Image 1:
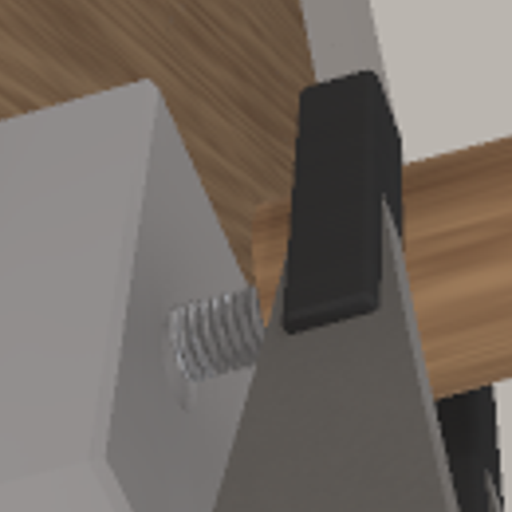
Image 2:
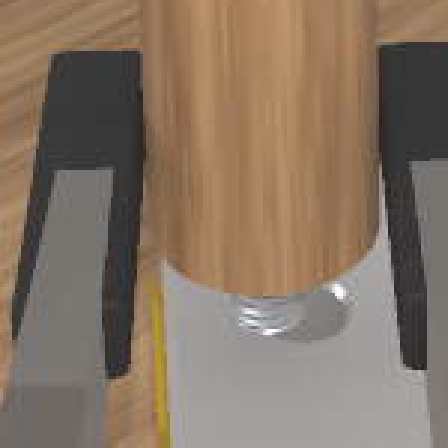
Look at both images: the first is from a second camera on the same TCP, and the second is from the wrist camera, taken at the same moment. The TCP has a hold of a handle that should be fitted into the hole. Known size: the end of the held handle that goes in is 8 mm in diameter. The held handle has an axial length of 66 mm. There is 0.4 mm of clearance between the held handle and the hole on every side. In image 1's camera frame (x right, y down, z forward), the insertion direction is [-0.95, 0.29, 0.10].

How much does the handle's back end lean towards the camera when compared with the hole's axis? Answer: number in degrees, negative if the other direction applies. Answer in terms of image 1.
0
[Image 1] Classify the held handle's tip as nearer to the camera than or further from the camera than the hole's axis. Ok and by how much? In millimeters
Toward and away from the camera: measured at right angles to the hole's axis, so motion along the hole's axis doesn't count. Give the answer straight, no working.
nearer, 4 mm
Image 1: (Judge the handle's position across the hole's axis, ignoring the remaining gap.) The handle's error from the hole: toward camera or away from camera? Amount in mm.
Toward camera, 4 mm.
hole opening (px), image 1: [179, 363]
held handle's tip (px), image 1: [182, 344]
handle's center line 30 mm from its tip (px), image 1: [467, 266]
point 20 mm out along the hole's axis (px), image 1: [364, 313]
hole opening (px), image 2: [303, 308]
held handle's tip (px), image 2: [267, 309]
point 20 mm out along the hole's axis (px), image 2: [300, 146]
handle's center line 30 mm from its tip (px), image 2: [260, 58]
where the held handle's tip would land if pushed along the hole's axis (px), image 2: [268, 324]
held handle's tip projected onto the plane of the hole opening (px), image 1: [164, 349]
